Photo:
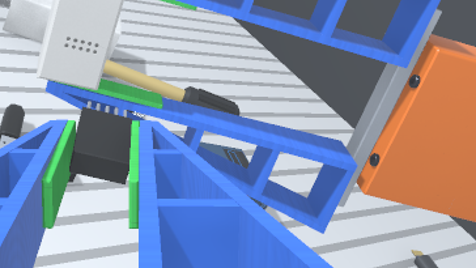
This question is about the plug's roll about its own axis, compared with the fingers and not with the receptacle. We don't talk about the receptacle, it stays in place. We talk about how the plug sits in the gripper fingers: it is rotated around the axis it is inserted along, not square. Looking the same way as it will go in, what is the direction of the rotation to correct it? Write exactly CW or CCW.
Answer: CCW

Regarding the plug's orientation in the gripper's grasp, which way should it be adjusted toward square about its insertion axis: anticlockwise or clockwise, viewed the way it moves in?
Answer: Anticlockwise

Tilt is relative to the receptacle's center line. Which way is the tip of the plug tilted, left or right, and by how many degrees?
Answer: Right, 7 degrees

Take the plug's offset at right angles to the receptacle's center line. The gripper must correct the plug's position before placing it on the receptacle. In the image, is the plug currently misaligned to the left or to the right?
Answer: To the right

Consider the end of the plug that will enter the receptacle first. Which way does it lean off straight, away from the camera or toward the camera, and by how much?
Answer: Away from the camera, 2°
